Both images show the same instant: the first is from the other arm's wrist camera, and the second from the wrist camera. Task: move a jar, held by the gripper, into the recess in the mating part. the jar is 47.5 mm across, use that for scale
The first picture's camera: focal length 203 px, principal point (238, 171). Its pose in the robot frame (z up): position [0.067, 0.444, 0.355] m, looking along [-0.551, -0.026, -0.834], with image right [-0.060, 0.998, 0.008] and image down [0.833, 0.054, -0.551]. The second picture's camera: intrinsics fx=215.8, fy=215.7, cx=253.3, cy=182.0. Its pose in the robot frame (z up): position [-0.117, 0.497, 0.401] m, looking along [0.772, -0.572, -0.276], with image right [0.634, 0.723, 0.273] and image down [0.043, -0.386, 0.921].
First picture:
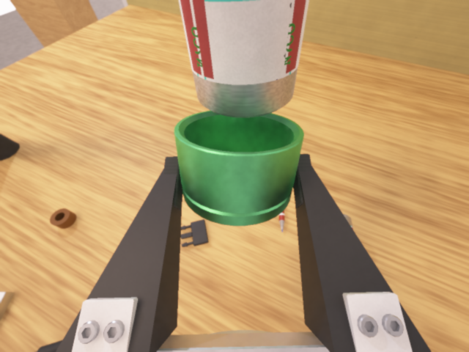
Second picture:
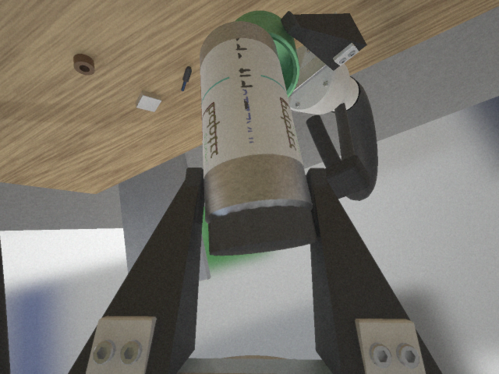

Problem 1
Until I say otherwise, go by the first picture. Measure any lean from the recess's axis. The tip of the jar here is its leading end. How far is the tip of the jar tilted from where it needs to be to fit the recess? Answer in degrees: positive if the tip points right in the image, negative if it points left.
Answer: +4°

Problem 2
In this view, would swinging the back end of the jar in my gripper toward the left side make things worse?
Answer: Yes

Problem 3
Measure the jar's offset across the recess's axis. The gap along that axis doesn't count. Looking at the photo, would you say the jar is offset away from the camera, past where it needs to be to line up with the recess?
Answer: Yes

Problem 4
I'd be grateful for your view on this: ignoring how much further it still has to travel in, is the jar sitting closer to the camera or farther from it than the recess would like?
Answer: farther

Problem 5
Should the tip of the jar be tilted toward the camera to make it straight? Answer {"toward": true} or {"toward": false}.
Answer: {"toward": true}

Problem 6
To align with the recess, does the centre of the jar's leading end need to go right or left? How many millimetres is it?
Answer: 2.0 mm left

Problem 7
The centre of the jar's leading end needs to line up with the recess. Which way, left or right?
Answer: Left
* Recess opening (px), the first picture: (239, 125)
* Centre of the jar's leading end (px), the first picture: (244, 94)
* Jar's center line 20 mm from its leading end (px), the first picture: (244, 50)
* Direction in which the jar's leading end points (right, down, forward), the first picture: [0.04, 0.69, 0.72]
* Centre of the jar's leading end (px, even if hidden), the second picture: (238, 60)
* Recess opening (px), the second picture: (259, 76)
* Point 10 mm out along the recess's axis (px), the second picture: (259, 84)
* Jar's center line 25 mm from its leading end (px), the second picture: (242, 90)
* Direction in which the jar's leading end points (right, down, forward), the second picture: [-0.12, -0.92, 0.37]
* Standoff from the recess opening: 9.2 mm
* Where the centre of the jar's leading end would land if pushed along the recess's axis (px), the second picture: (239, 52)
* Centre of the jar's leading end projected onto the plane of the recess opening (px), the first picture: (244, 112)

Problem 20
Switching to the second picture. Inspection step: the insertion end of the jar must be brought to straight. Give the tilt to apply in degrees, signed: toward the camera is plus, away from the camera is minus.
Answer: -12°

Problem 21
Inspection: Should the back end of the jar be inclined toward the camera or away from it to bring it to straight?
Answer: The back end should be inclined 12° toward the camera.
